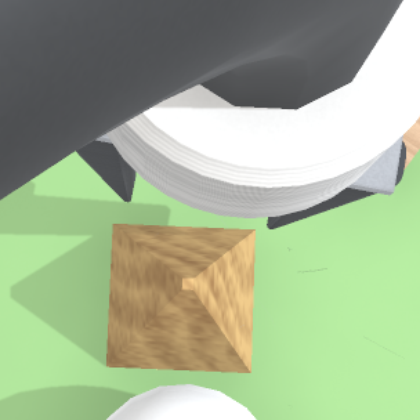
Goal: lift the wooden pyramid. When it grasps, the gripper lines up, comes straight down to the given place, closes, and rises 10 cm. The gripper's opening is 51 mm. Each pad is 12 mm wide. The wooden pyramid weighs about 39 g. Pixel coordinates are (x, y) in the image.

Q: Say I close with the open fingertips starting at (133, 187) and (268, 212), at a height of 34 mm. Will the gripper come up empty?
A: Yes.
